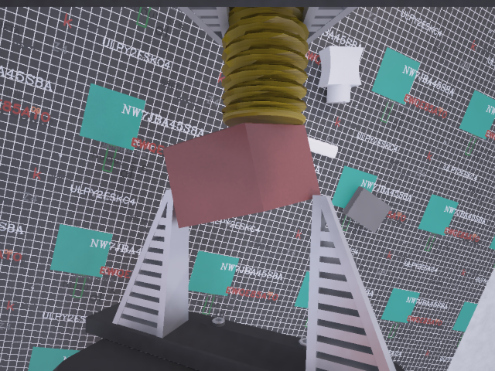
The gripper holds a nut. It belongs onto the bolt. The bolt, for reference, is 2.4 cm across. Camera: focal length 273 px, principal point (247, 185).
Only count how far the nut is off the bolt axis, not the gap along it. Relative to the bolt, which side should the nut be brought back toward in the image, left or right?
Right

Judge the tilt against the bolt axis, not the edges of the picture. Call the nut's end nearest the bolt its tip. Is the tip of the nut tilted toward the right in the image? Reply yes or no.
no

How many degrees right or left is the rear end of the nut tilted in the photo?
13° right.

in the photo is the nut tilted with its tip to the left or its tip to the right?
left

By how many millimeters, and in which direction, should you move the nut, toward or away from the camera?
6.3 mm toward the camera

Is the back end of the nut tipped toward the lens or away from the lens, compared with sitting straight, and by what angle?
Toward the lens, 5°
